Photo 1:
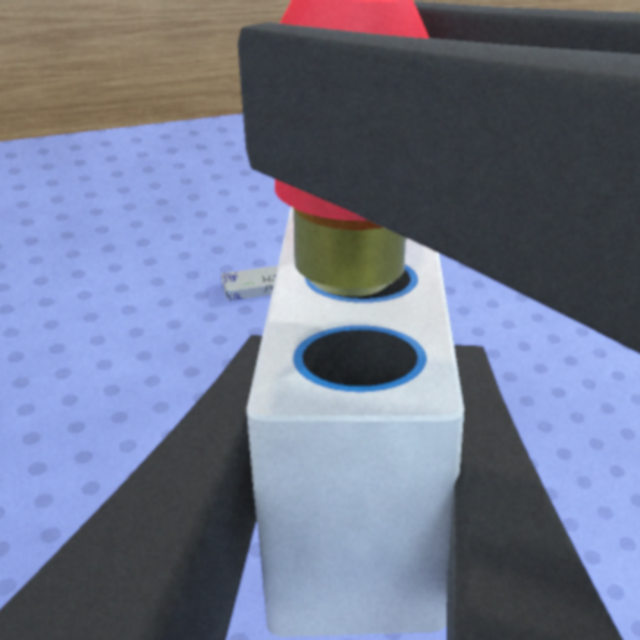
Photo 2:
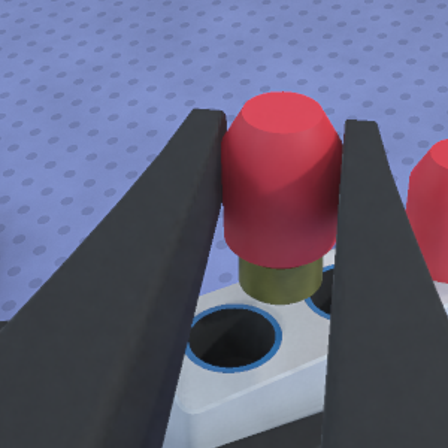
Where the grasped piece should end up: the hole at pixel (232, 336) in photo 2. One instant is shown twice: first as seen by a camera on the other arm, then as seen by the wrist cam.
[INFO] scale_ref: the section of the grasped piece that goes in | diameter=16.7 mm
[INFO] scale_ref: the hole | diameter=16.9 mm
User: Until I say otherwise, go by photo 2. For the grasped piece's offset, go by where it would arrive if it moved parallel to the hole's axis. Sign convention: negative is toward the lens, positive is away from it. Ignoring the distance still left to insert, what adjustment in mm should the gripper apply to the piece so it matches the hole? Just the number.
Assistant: -7.0
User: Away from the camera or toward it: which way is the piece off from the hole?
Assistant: away
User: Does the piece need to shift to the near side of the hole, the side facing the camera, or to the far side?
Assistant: near
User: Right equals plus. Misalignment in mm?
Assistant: 9.4 mm
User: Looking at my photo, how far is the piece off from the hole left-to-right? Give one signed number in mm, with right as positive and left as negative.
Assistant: +9.4 mm
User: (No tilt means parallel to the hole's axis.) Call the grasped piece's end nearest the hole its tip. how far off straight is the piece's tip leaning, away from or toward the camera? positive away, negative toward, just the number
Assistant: +2°
